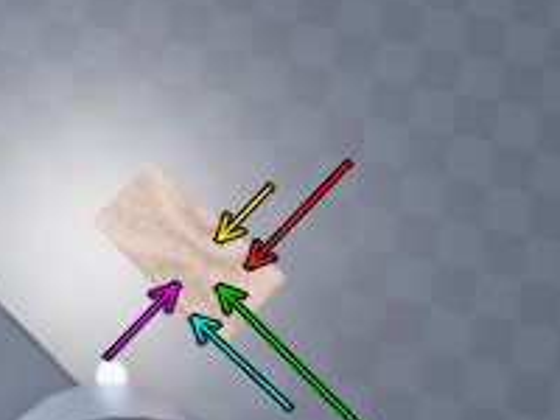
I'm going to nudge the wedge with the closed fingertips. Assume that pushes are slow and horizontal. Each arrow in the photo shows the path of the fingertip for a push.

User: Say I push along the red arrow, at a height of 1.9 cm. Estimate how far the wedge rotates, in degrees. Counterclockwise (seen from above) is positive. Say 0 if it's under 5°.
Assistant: -17
